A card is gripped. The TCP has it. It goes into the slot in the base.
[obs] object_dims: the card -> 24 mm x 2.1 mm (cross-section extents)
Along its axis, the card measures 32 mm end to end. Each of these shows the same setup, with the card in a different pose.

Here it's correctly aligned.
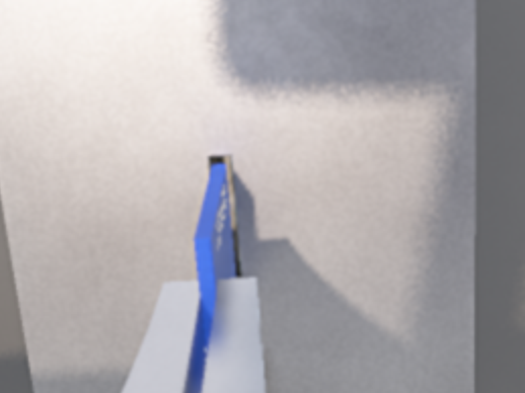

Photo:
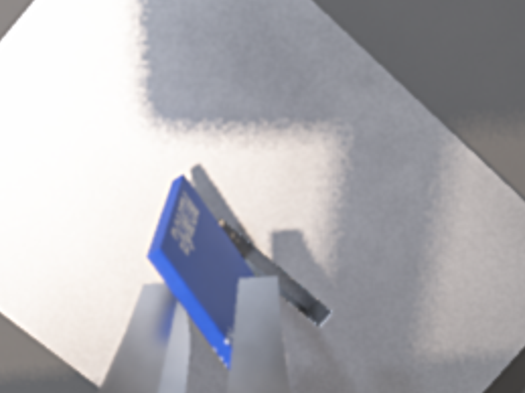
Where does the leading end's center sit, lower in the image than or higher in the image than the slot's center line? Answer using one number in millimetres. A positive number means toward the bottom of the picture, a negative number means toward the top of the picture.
-9.4

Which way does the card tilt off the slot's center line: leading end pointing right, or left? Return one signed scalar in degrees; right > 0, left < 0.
9

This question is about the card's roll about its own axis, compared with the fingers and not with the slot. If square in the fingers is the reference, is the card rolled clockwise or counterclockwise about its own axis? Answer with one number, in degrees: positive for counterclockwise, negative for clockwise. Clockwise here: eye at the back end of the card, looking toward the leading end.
29

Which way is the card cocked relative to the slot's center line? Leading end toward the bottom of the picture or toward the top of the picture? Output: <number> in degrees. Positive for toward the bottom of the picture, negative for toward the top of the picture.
-10

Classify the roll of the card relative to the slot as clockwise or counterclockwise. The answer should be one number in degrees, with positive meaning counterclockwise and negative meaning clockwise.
-15

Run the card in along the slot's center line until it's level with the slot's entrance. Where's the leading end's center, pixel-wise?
(213, 221)

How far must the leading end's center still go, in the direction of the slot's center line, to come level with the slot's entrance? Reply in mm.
Unclear from nearly end-on: about 7 to 28 mm. A look from the side would settle it.
